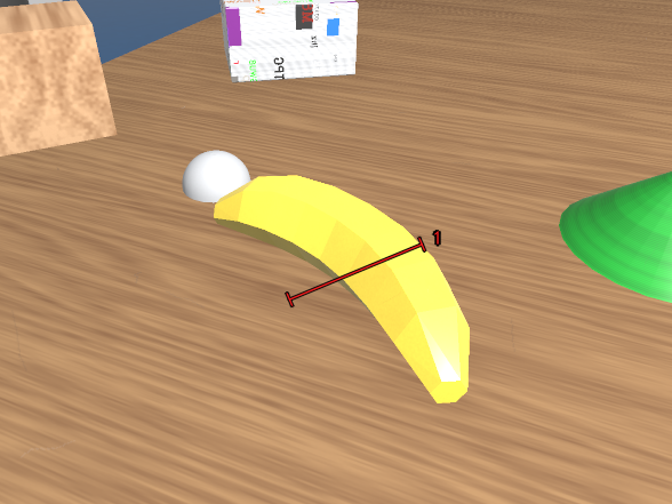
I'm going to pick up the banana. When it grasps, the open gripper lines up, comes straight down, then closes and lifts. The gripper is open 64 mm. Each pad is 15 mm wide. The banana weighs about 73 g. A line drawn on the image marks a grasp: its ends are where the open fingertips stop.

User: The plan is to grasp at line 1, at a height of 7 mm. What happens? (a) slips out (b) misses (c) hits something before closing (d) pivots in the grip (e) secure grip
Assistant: e
